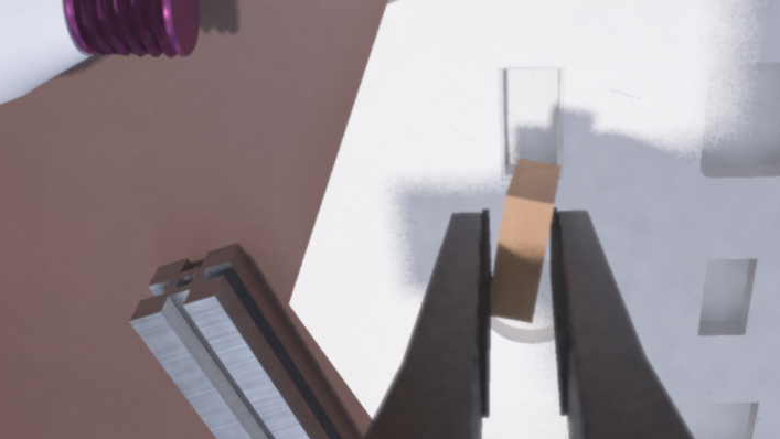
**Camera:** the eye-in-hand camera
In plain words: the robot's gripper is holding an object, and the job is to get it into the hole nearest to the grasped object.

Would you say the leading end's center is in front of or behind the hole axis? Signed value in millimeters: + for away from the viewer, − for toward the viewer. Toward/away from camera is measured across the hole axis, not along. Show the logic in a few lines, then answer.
Leading end at x=530, y=215, hole at x=531, y=125
Gap along the axis ≈ 29.6 mm
Pushed straight in, it lands at x=526, y=134
Its miss has a component of 8.1 px away from the viewer
Scale that way ≈ 4.76 px/mm
Offset = 8.1 / 4.76 = 1.7 mm
Final answer: 1.7
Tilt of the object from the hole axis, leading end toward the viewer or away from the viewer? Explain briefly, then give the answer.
Leading end at x=530, y=215
20 mm back along its center line: x=520, y=257
If it were straight, that would be at x=534, y=287
The difference has a component of 28.3 px toward the viewer
At about 5.65 px/mm, that's 28.3 / 5.65 = 5.0 mm
Its tail end leans asin(5.0 / 20) = 14° that way, so its leading end points away from the viewer
Final answer: Away
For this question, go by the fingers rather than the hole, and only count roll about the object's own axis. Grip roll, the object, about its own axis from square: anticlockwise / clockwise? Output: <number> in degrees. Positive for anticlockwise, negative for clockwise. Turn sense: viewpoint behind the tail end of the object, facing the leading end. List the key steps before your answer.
Across its leading end, its midline runs from x=510, y=212 to x=551, y=219
Square in the fingers, that would run from x=509, y=215 to x=551, y=216
So it's rolled about 10° clockwise
Final answer: -10
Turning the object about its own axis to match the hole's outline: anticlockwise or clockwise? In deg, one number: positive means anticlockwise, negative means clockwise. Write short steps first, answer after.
Across its leading end, its midline runs from x=510, y=212 to x=551, y=219
Matched to the hole, that would run from x=509, y=215 to x=551, y=216
So it's rolled about 9° clockwise
Final answer: 9
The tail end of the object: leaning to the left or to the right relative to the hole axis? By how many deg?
Left, 5°
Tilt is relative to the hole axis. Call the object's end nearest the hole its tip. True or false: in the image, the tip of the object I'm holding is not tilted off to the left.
True
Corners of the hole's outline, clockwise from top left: x=502, y=71, x=560, y=70, x=558, y=176, x=505, y=177
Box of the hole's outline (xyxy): [502, 70, 560, 177]
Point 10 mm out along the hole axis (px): x=533, y=150
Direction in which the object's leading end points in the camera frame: [0.07, -0.34, 0.94]
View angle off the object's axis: 18°
